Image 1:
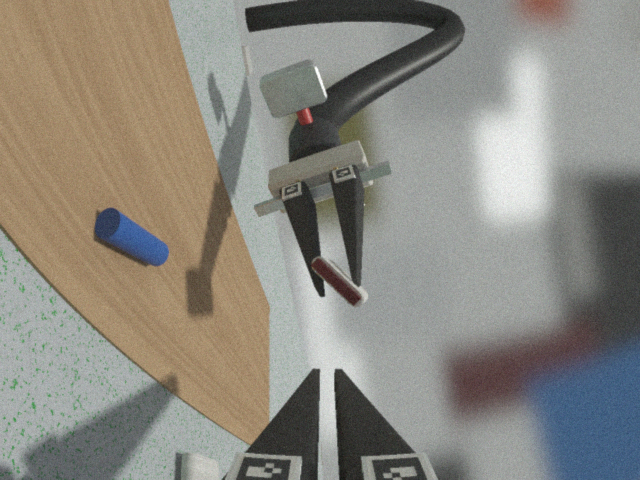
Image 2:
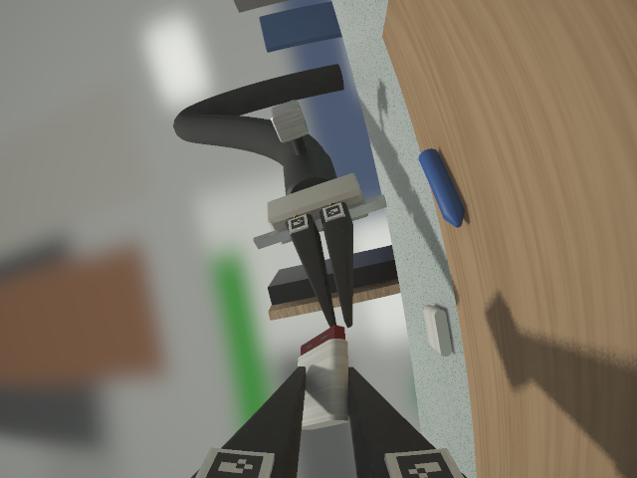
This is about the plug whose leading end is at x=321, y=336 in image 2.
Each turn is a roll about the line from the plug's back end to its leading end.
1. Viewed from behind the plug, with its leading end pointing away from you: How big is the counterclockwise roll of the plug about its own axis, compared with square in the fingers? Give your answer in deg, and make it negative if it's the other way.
-31
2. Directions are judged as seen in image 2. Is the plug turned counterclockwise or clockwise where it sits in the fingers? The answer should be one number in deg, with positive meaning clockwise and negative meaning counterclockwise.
31
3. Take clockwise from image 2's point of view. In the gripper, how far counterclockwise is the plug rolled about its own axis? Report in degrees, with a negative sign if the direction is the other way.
-31
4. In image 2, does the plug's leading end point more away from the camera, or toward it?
away
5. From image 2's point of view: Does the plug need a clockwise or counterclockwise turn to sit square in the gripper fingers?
counterclockwise
